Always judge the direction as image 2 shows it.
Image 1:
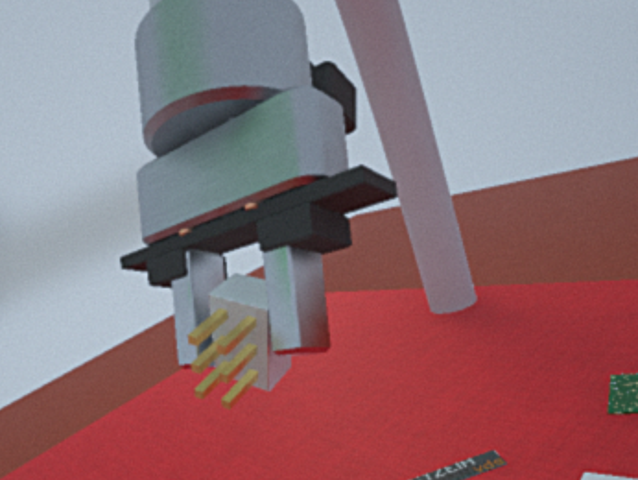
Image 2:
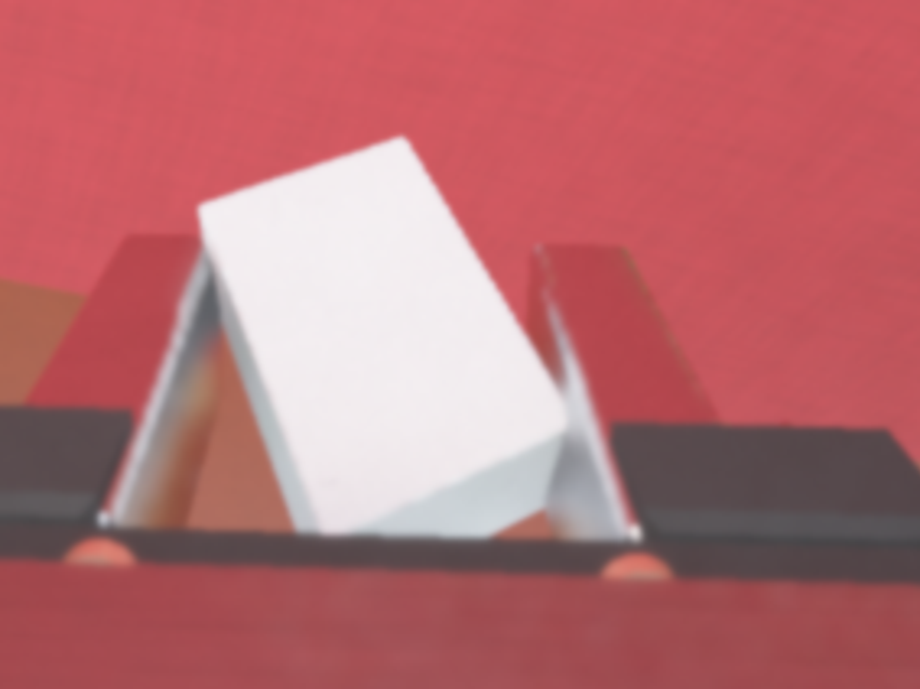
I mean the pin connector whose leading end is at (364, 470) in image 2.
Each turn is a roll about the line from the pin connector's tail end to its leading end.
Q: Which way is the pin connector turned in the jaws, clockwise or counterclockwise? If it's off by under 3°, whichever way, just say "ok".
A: counterclockwise
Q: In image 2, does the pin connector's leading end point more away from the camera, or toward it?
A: away
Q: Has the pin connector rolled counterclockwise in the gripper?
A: yes
